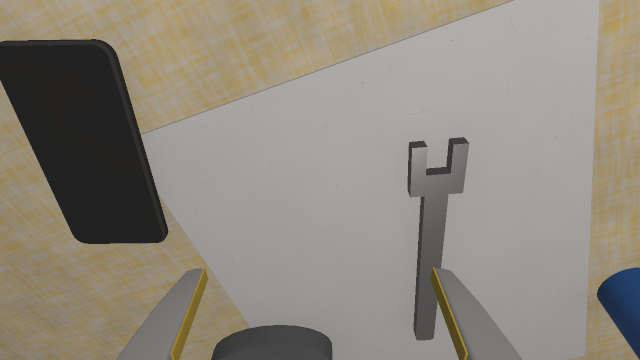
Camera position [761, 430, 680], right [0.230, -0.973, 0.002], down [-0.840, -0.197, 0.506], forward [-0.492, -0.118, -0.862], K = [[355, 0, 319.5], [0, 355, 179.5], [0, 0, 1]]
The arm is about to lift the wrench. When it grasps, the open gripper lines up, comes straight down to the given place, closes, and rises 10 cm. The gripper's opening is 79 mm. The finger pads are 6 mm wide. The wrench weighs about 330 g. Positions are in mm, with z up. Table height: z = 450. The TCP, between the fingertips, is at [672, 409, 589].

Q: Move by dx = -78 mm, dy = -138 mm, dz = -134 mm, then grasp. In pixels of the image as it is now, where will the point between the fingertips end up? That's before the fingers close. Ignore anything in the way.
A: [459, 248]

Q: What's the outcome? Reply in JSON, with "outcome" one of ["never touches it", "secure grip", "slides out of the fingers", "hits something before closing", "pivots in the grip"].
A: {"outcome": "secure grip"}

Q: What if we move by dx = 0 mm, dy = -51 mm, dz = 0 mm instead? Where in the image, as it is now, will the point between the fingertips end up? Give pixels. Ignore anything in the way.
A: [453, 296]

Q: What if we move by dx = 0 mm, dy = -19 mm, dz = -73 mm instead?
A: [352, 178]

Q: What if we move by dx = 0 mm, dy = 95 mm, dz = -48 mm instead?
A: [107, 156]

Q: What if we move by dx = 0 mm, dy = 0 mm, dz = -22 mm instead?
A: [319, 233]

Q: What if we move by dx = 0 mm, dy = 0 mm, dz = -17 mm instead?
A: [319, 241]

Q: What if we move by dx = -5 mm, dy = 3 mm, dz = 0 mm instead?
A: [307, 281]

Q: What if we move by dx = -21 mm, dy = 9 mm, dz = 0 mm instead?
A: [284, 308]
